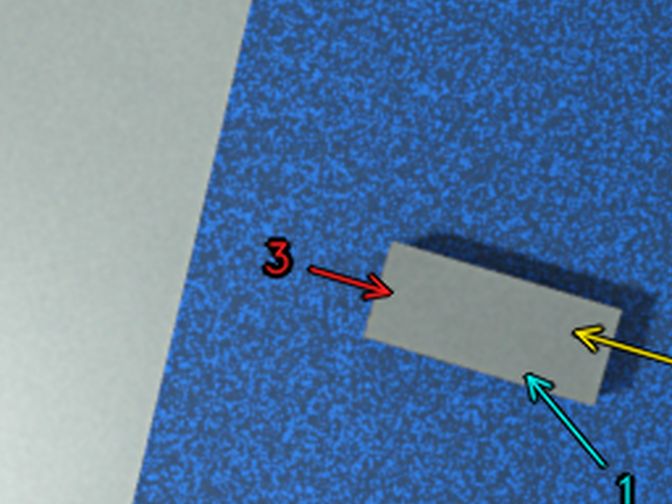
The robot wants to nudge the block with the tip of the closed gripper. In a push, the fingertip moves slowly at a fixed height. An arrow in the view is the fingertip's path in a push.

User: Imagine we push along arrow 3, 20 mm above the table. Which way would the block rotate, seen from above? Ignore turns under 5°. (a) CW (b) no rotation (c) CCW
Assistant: b

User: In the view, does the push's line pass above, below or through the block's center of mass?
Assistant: Through it

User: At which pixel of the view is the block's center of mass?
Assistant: (487, 324)

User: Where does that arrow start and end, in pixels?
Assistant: From (311, 269) to (388, 292)
